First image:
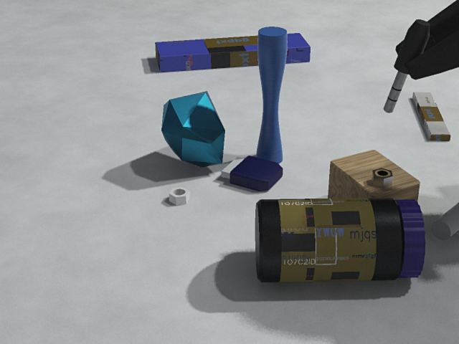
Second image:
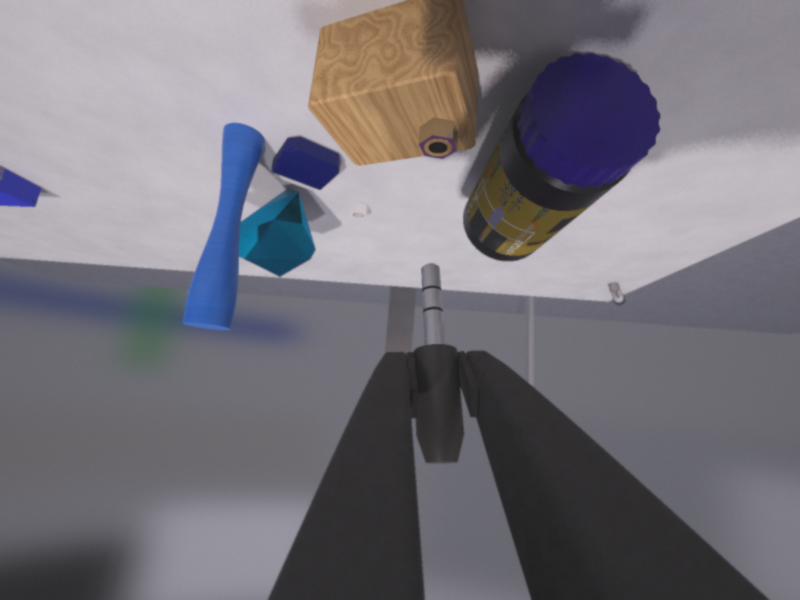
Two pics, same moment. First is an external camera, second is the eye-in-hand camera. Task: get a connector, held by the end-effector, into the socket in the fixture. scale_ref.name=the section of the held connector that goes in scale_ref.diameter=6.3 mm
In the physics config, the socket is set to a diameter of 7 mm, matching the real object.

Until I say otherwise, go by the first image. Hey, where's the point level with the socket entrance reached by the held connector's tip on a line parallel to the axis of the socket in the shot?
[381, 173]
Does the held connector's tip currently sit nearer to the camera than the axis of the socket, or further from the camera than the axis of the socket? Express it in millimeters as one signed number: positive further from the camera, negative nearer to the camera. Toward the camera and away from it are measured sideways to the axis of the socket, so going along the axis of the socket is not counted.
-0.4
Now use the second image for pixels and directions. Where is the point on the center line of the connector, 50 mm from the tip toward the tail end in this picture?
[439, 419]
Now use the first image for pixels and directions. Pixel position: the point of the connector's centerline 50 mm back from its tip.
[416, 39]
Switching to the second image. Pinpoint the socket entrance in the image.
[437, 147]
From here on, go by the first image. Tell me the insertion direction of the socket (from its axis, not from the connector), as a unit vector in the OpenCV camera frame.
[0.00, 0.87, 0.49]
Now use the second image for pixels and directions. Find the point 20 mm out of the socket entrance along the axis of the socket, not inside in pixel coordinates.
[434, 198]
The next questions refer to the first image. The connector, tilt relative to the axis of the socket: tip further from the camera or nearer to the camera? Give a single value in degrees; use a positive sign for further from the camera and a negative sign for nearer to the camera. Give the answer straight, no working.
1
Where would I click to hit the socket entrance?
[382, 173]
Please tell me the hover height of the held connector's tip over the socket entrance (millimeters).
44.8 mm
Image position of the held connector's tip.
[387, 111]
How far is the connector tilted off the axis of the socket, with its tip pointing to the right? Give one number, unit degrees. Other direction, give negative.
-14
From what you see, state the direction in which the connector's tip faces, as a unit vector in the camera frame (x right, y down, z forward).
[-0.23, 0.81, 0.54]
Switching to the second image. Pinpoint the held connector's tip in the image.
[430, 266]
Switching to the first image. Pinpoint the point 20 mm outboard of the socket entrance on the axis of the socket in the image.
[385, 146]
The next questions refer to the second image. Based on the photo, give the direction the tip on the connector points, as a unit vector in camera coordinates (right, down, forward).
[-0.01, -0.90, 0.44]
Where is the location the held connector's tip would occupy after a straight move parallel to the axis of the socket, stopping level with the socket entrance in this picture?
[437, 149]
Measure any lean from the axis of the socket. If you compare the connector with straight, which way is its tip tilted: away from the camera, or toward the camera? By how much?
Away from the camera, 13 degrees
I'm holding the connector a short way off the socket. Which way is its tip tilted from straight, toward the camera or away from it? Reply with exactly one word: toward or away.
away
